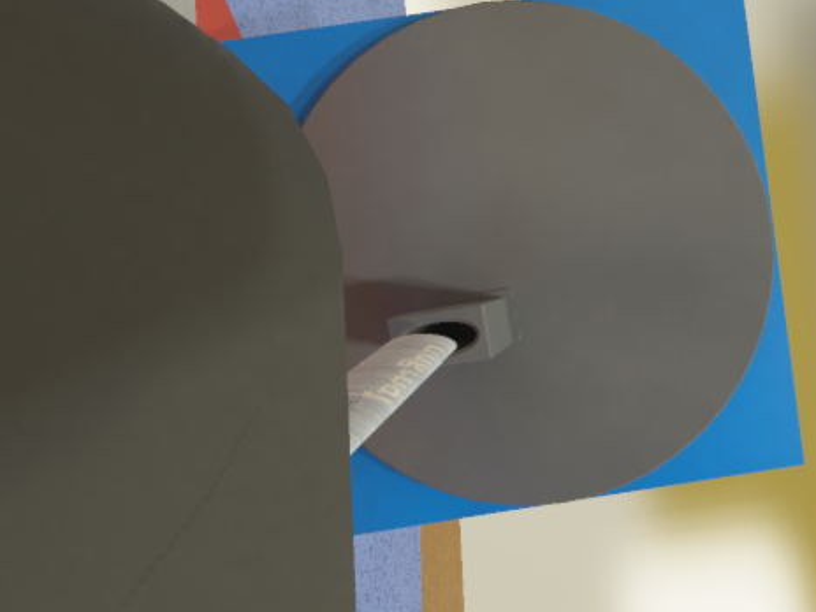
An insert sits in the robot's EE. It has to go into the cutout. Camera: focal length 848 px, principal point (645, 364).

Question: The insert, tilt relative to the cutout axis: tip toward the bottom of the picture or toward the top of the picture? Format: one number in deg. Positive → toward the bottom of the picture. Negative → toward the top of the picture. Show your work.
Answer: Tip at (422, 344)
30 mm back along its center line: (369, 391)
If it were straight, that would be at (383, 361)
The difference has a component of 30.2 px toward the bottom of the picture
At about 5.98 px/mm, that's 30.2 / 5.98 = 5.1 mm
Its back end leans asin(5.1 / 30) = 10° that way, so its tip points toward the top of the picture
So: -10

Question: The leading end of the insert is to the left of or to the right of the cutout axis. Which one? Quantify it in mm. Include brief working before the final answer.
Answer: Tip at (422, 344), cutout at (438, 338)
Gap along the axis ≈ 14.3 mm
Pushed straight in, it lands at (437, 339)
Its miss has a component of 1.5 px left
Scale that way ≈ 4.65 px/mm
Offset = 1.5 / 4.65 = 0.3 mm
So: 0.3 mm left

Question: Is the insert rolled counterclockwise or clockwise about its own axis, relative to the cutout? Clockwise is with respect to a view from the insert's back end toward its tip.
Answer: Clockwise

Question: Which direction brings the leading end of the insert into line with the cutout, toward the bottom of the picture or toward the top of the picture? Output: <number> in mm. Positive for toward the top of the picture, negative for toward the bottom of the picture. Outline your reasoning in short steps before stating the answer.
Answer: Tip at (422, 344), cutout at (438, 338)
Gap along the axis ≈ 14.3 mm
Pushed straight in, it lands at (437, 339)
Its miss has a component of 0.2 px toward the bottom of the picture
Scale that way ≈ 4.59 px/mm
Offset = 0.2 / 4.59 = 0.0 mm
So: 0.0

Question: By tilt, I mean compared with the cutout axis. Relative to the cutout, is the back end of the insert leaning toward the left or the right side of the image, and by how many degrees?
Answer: Toward the left side, 5 degrees

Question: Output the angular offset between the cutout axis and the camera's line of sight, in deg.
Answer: 12

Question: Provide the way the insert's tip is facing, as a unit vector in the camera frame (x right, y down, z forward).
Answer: [0.04, -0.28, 0.96]

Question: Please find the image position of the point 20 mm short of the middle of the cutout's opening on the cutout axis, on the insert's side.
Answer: (417, 347)

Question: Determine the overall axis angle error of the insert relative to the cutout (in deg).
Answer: 11
